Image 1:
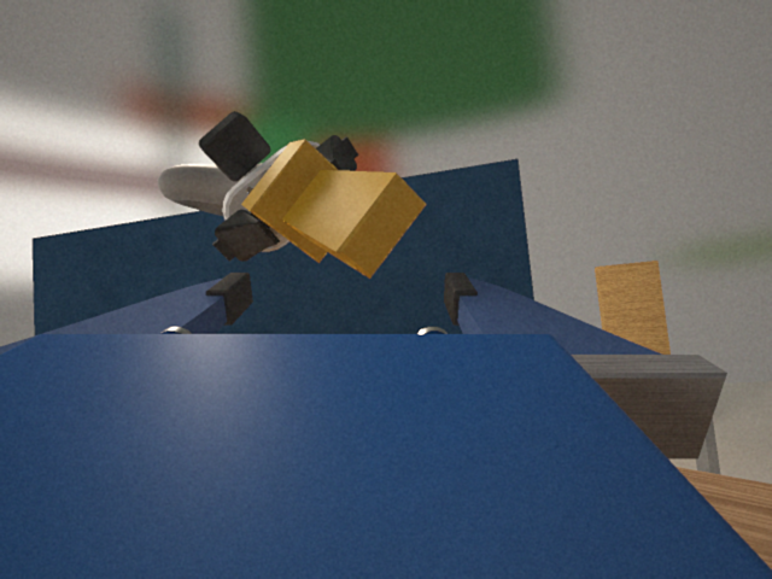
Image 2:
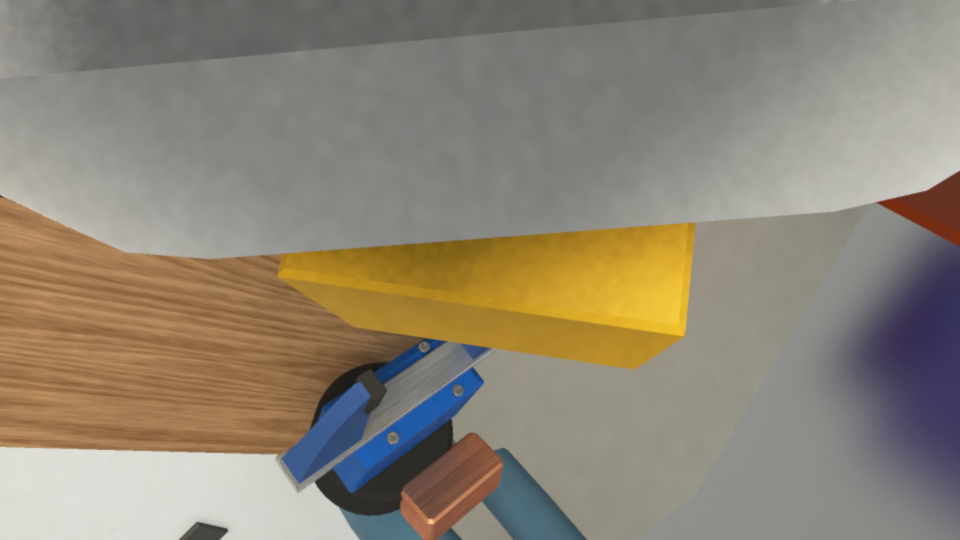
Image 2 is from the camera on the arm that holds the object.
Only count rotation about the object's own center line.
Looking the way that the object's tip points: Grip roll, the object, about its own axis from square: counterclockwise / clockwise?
clockwise
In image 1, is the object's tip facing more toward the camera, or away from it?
toward
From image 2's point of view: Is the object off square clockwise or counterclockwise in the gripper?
clockwise
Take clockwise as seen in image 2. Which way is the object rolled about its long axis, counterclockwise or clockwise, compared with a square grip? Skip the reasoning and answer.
clockwise
